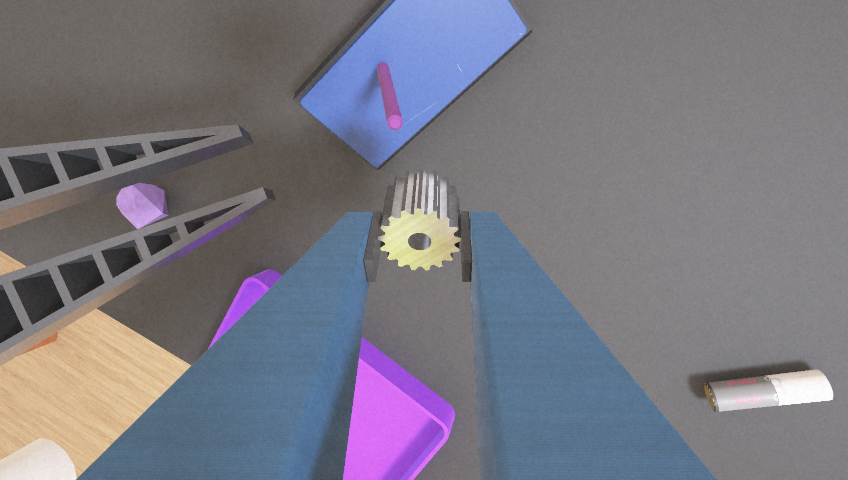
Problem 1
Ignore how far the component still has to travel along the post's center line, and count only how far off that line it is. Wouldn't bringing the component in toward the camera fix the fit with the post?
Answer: Yes
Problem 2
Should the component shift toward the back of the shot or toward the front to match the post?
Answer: Toward the front
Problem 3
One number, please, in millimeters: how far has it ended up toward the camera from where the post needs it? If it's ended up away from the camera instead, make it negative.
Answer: -4.9 mm
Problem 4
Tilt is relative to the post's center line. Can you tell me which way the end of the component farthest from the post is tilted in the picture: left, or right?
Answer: Left
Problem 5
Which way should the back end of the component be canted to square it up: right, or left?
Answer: It should be canted right.
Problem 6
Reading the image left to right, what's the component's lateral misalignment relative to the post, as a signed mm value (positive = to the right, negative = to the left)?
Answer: +2.7 mm
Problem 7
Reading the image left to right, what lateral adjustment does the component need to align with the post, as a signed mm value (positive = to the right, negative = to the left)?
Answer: -2.7 mm
